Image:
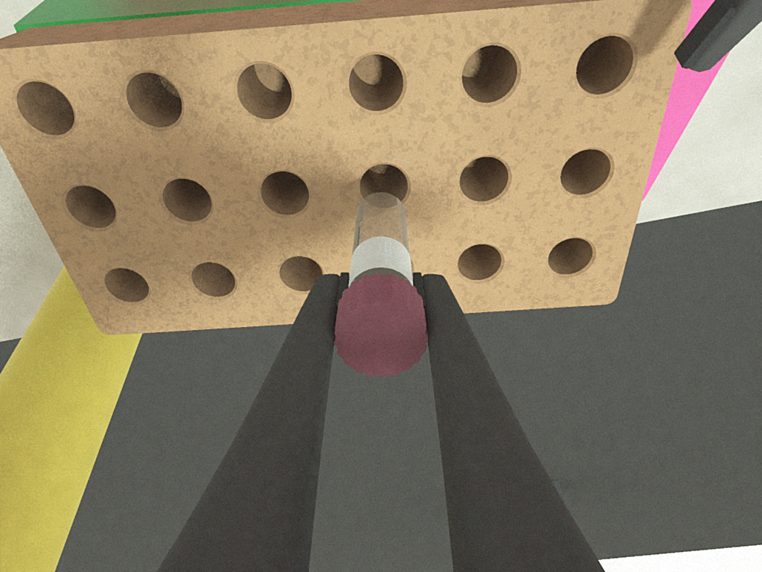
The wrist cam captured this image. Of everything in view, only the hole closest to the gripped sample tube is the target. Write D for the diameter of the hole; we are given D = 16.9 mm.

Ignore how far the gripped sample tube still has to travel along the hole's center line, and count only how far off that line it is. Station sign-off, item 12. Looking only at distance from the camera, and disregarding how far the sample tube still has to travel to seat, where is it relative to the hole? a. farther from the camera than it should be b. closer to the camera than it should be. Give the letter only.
a
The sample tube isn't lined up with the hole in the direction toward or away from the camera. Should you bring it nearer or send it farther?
Nearer
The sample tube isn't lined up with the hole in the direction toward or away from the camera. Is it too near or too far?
Too far
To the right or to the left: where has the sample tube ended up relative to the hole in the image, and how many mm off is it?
To the left, 1 mm
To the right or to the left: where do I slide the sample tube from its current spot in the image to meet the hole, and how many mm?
To the right, 1 mm
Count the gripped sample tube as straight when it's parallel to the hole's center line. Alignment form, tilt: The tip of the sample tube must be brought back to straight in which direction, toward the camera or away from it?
The tip must be brought back 6° toward the camera.
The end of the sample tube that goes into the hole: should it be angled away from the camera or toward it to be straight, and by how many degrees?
Toward the camera, 6°
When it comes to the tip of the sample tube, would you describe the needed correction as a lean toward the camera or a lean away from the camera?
Toward
